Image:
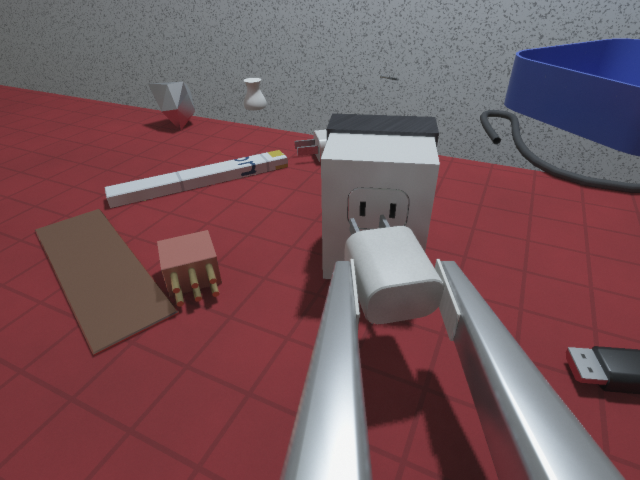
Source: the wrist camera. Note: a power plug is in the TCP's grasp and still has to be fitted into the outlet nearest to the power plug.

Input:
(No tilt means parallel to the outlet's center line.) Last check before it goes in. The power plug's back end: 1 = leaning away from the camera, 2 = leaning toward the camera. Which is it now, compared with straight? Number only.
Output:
1
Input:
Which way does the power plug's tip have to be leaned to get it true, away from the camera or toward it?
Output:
Away
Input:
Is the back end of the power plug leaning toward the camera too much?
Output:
No
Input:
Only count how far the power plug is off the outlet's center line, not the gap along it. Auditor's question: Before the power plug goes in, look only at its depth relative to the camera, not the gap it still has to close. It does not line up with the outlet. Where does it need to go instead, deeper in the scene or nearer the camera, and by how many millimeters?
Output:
Nearer the camera, 2.3 mm
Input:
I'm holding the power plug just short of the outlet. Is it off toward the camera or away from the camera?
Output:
It's off away from the camera.
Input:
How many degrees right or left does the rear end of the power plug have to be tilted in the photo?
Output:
20.3° left.
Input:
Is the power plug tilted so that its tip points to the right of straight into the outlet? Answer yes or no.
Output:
no
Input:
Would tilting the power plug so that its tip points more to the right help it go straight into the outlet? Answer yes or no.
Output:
yes
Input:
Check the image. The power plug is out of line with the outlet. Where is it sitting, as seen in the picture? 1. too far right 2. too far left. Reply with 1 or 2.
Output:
2
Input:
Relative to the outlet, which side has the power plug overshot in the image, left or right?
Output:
Left
